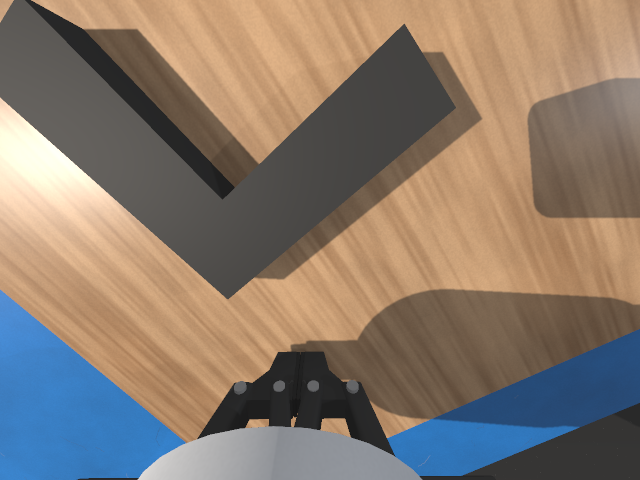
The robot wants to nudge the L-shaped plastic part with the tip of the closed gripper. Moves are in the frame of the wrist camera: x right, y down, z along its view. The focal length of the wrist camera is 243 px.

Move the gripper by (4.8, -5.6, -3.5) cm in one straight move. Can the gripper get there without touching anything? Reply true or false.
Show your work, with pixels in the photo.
Path of the gripper's tip: (301, 360) to (438, 244)
Height above the table: 0.5 cm to 2.2 cm
Nothing is in the way.
Answer: true

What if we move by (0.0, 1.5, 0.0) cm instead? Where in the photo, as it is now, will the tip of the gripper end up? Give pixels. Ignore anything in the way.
(301, 390)

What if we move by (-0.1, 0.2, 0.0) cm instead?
(299, 364)
